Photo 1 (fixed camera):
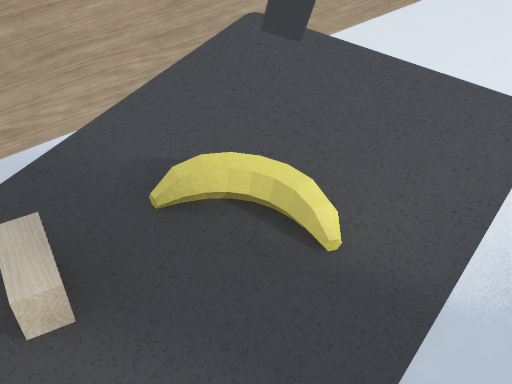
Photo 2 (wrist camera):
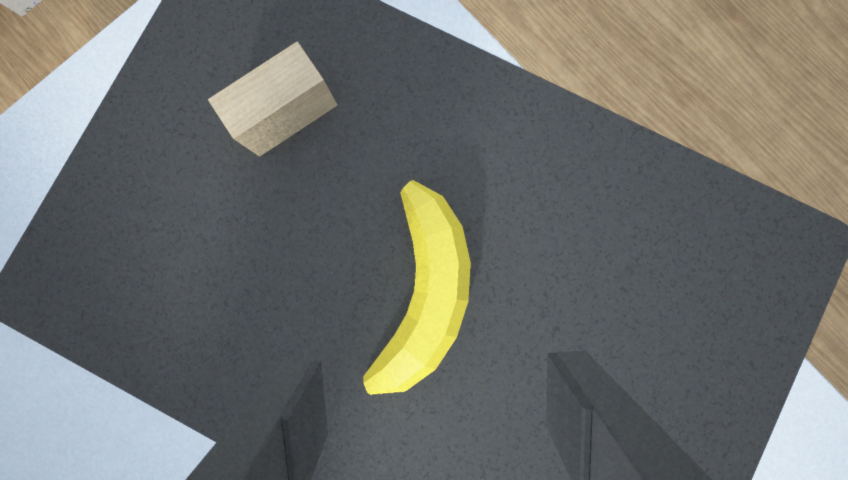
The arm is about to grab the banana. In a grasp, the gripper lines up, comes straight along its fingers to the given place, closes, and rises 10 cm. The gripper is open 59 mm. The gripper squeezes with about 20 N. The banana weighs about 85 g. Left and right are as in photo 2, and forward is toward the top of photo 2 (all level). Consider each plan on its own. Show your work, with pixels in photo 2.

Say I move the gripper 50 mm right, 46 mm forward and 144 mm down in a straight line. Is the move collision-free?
Path of the gripper's tip: (435, 393) to (509, 250)
Height above the table: 158 mm to 14 mm
After 138 mm, a finger hits the banana at (442, 279).
Answer: No.

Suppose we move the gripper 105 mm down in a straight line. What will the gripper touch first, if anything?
Path of the gripper's tip: (435, 393) to (432, 333)
Height above the table: 158 mm to 53 mm
Nothing is in the way.
Answer: Nothing

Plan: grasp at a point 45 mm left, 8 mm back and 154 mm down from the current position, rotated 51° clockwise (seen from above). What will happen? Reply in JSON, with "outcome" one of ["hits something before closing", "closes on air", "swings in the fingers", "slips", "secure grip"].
Open fingertips: (334, 300) and (393, 368)
Their height above the table: 4 mm
Way in: a finger hits the banana at (397, 387).
Answer: {"outcome": "hits something before closing"}
